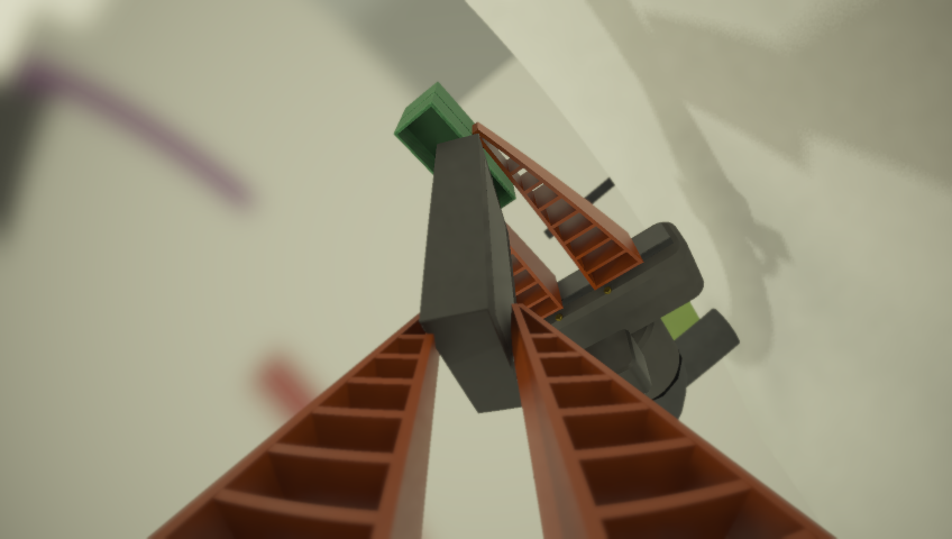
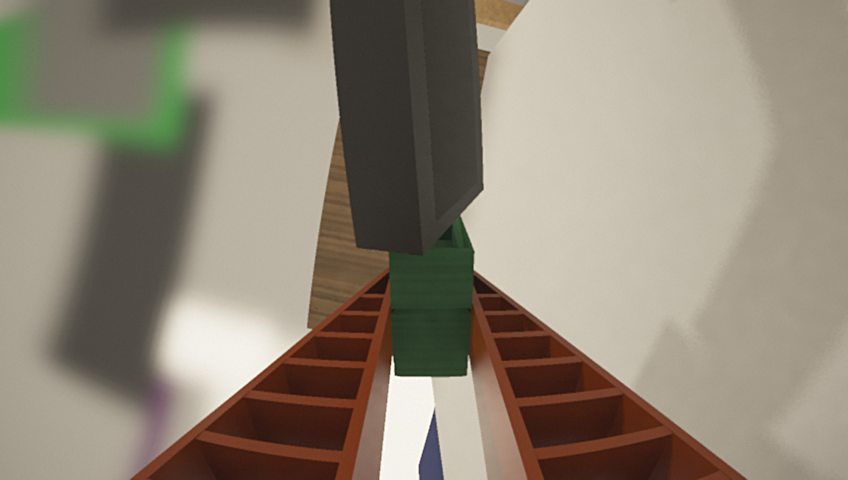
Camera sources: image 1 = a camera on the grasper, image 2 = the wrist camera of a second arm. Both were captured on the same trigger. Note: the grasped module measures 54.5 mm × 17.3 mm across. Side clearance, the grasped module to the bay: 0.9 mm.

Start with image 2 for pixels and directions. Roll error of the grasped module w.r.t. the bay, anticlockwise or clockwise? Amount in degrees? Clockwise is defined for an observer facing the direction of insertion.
23° clockwise
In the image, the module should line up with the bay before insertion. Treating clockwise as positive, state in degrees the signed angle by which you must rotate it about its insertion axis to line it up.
-23°
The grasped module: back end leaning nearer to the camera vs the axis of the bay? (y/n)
yes
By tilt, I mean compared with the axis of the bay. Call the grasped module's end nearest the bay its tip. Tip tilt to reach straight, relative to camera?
5° toward the camera.
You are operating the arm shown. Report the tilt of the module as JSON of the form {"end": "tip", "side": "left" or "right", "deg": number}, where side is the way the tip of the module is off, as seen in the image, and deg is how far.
{"end": "tip", "side": "right", "deg": 4}
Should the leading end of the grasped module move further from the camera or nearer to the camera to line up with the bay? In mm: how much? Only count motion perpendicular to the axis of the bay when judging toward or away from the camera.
12.4 mm further
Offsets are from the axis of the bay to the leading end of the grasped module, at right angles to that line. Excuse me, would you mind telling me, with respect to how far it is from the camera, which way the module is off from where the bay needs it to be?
Too near the camera
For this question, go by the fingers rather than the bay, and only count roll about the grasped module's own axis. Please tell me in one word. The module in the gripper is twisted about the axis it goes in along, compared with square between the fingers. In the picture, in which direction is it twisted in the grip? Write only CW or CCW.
CCW
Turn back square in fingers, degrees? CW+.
+16°
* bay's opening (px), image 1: (457, 167)
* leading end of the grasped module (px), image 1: (475, 191)
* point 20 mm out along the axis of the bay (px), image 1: (456, 188)
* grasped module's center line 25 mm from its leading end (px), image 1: (476, 227)
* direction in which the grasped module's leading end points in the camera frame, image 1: [-0.02, -0.71, 0.70]
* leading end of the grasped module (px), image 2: (432, 214)
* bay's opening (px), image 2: (430, 220)
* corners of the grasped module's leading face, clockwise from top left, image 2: (356, 248), (437, 188), (483, 190), (423, 256)
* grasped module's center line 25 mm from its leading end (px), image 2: (426, 127)
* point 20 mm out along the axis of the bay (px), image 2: (430, 158)
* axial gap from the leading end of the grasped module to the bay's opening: 5.1 mm
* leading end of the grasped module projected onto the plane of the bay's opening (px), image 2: (431, 230)
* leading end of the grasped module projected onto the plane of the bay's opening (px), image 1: (475, 186)
